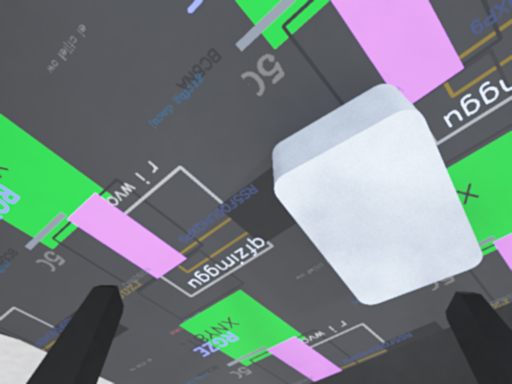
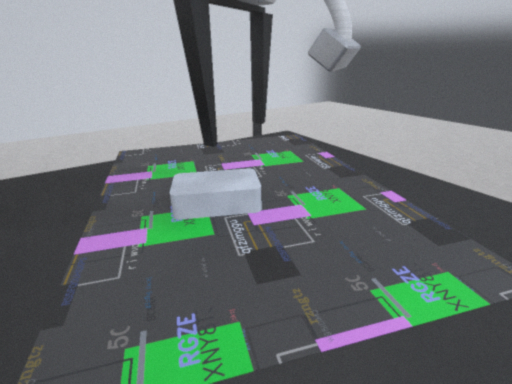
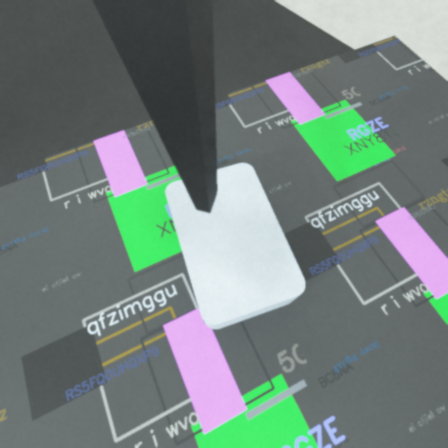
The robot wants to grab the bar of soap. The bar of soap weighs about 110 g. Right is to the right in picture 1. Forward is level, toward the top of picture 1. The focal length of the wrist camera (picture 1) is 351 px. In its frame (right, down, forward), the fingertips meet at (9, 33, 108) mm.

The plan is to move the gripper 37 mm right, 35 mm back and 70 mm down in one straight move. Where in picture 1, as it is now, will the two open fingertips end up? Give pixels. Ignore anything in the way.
(248, 230) and (440, 234)

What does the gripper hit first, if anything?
The bar of soap
